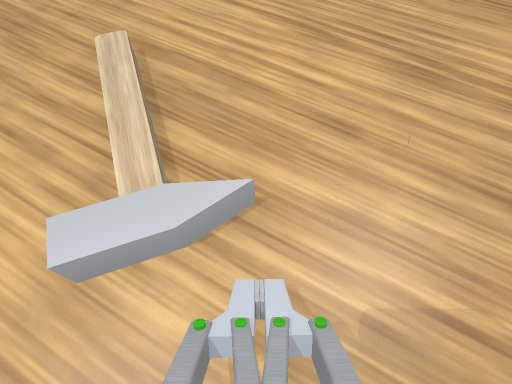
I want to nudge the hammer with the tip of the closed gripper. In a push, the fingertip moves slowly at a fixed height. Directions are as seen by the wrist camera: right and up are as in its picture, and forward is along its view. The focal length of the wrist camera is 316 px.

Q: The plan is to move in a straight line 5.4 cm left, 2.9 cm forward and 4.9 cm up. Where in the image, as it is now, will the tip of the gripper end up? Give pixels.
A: (161, 185)

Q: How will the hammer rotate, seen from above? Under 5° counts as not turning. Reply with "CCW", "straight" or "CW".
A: CCW
